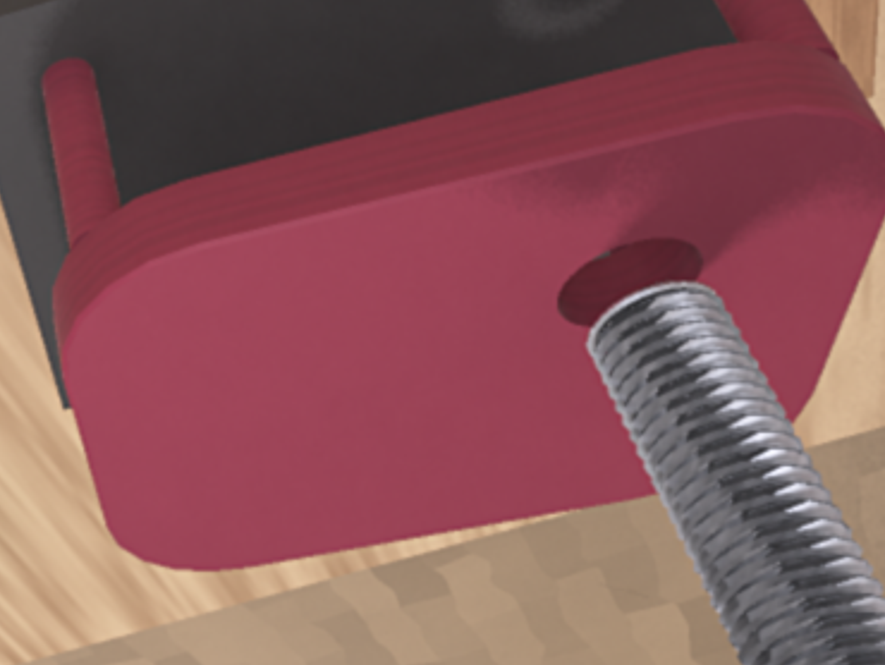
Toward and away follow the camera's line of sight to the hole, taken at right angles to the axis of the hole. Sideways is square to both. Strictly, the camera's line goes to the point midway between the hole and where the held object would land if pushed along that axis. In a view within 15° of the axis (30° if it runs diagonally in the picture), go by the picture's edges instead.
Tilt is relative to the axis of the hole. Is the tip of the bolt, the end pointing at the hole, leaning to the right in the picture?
No

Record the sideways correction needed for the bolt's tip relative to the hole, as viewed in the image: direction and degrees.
Right, 2.3°
